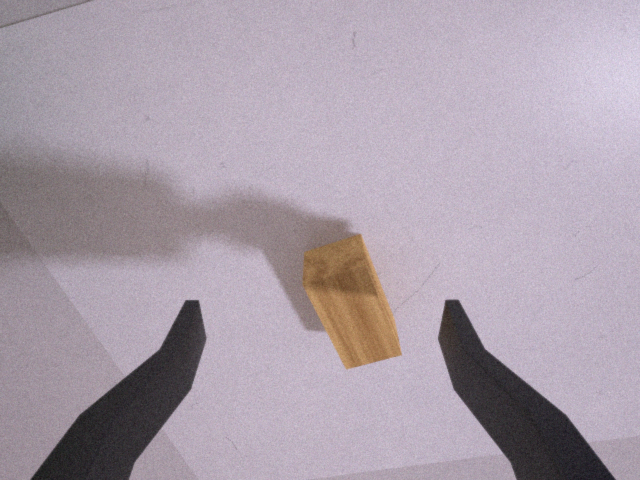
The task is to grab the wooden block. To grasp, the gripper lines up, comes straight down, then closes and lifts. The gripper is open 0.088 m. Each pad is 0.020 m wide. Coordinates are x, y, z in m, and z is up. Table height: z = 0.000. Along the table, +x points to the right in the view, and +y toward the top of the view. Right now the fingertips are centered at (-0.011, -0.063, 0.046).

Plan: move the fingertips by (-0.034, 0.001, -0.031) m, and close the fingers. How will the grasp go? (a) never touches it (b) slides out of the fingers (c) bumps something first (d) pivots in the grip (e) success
c

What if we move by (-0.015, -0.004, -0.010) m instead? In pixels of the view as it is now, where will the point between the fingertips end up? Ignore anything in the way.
(283, 310)

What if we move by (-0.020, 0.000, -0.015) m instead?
(271, 294)

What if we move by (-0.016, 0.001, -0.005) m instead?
(280, 310)
